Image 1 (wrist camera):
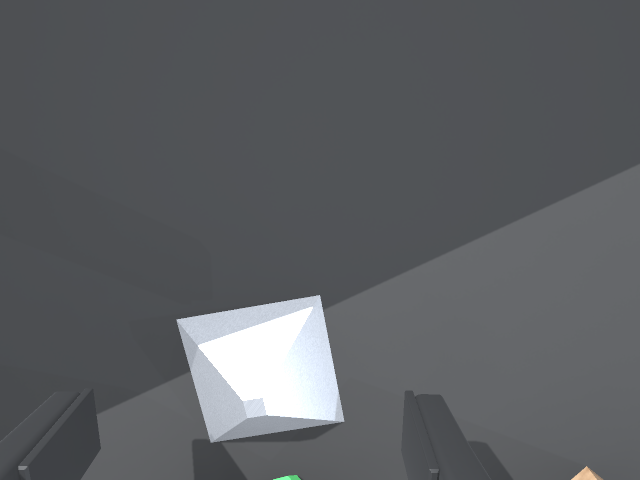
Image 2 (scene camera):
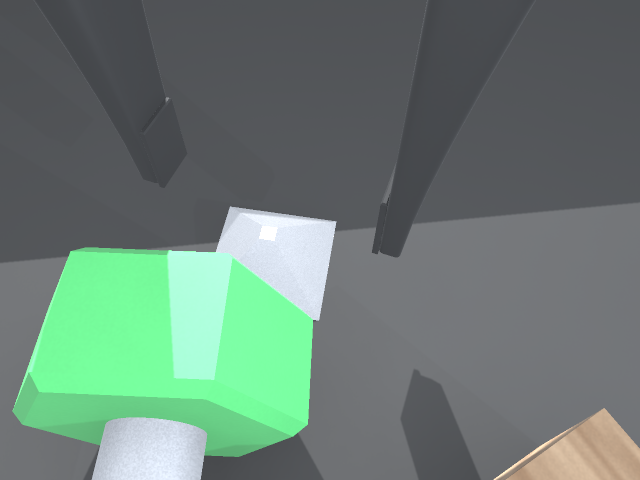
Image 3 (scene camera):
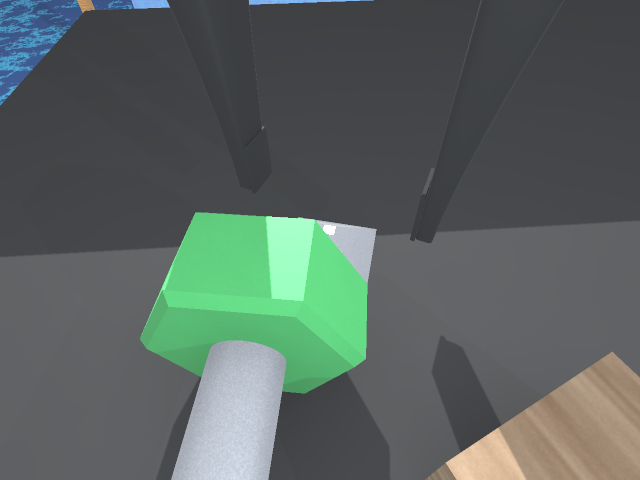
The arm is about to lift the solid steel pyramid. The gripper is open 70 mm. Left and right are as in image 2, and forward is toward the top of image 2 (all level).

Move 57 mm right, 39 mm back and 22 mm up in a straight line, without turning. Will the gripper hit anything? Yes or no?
No
